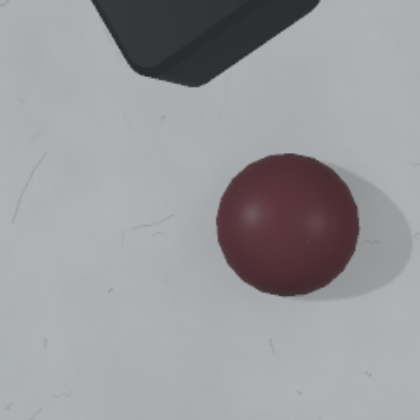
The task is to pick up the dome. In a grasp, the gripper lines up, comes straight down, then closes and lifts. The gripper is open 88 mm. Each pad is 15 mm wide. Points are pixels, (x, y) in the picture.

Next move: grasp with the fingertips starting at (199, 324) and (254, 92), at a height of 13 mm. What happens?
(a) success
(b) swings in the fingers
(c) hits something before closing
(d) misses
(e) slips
e
